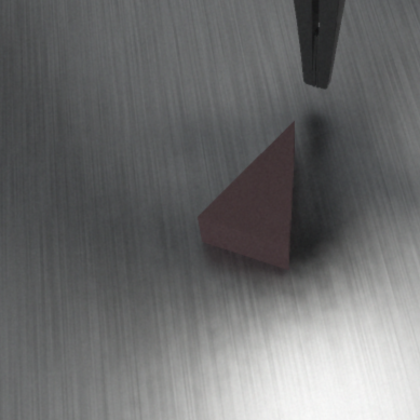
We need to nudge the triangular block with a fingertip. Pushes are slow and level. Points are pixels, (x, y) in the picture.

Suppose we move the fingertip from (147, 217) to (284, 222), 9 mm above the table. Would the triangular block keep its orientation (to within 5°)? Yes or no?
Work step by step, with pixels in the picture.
In the picture, it goes mostly right.
The center of mass is at (261, 205).
The push's line passes below the center of mass.
Pushing right, below the center of mass, turns it counterclockwise.
Answer: No
